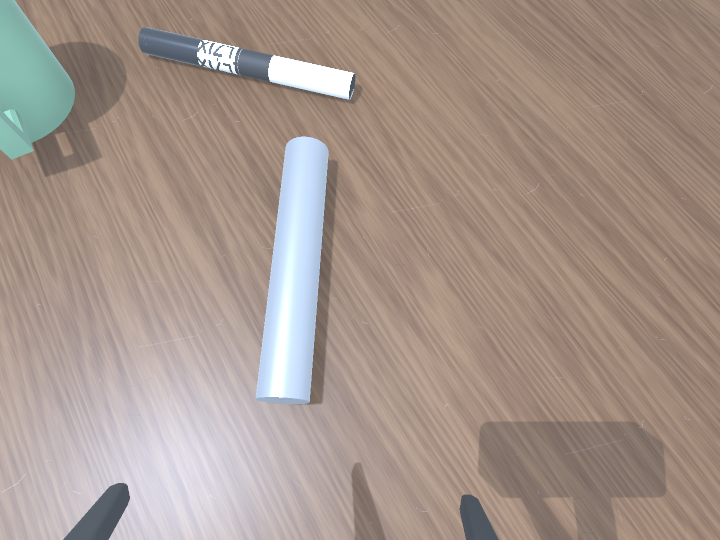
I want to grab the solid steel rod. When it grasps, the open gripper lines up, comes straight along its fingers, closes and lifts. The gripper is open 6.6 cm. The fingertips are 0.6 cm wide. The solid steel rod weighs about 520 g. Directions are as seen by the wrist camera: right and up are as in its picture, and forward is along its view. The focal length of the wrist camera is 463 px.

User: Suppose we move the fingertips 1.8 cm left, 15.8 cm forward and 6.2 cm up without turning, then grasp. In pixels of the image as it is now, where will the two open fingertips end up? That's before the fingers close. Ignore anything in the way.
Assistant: (241, 237) and (363, 241)

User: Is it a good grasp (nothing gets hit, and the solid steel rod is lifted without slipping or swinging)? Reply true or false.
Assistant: true
